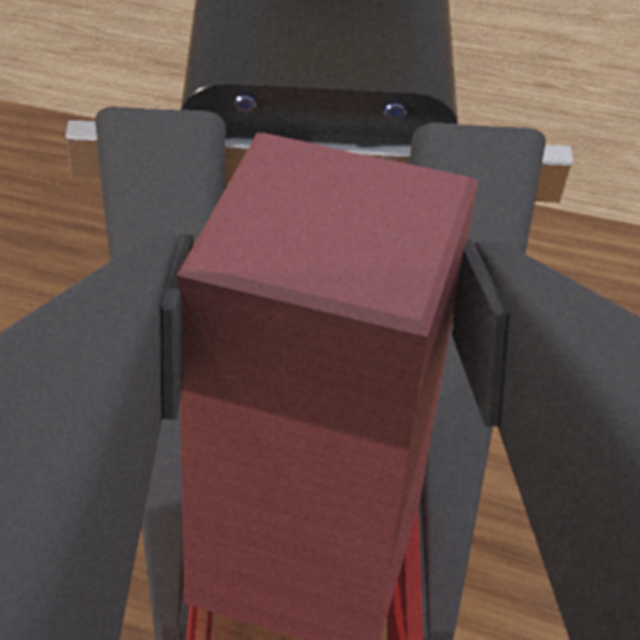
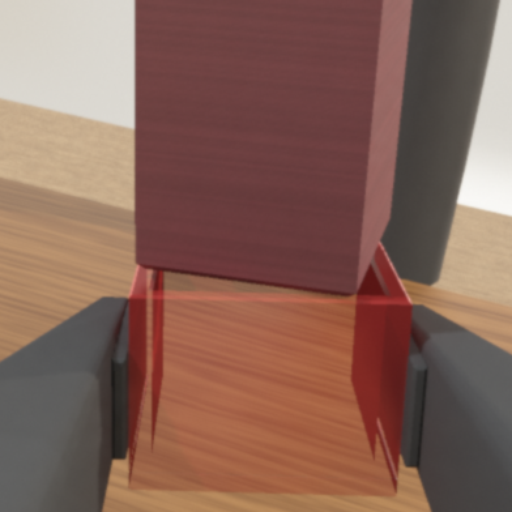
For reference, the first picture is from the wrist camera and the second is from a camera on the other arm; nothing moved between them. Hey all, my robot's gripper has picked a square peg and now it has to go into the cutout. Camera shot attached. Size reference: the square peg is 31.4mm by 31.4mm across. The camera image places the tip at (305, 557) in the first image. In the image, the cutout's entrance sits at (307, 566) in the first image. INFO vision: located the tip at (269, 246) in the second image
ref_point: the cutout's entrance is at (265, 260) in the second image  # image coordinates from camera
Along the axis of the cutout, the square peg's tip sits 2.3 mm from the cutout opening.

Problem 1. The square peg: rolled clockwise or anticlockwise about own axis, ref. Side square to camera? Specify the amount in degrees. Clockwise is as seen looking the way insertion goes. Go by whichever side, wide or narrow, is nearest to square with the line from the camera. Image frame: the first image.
Clockwise, 12°

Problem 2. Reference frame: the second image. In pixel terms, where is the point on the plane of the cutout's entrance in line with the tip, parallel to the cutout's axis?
(268, 261)

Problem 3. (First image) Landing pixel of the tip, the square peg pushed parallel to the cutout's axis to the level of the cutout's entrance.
(304, 564)

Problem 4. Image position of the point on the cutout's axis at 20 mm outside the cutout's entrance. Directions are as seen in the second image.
(270, 127)

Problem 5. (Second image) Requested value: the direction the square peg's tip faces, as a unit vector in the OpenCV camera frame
[-0.02, 0.90, 0.43]

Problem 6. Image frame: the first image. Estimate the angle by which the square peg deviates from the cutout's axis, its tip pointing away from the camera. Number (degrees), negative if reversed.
-6

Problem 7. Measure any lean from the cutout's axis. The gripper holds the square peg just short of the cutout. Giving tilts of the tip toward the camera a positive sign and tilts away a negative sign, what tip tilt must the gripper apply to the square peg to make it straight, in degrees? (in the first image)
-6°

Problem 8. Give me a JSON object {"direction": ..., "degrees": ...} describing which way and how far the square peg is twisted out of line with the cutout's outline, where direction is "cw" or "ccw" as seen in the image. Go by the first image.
{"direction": "cw", "degrees": 15}

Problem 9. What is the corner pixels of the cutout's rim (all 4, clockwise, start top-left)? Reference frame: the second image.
(164, 232), (360, 236), (387, 294), (152, 289)

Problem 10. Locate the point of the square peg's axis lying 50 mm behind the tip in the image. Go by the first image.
(323, 348)

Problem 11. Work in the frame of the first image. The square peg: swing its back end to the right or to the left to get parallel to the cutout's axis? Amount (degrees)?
Right, 1°

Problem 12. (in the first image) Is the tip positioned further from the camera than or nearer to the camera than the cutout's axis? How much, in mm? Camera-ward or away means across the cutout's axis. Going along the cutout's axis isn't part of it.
0 mm

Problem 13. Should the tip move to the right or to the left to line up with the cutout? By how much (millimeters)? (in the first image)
0 mm

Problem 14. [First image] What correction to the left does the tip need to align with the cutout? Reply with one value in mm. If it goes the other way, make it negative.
0

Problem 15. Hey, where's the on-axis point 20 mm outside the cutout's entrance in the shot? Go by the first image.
(314, 505)

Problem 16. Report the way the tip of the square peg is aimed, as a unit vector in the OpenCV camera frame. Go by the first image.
[-0.01, 0.74, 0.67]

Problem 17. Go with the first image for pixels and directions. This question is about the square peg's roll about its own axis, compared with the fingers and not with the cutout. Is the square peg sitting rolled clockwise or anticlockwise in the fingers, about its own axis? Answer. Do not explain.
Clockwise

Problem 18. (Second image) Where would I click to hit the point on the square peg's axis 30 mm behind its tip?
(280, 44)

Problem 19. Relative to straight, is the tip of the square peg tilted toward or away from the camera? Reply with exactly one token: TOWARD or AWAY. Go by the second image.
AWAY

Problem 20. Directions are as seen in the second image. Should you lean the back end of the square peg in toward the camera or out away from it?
away
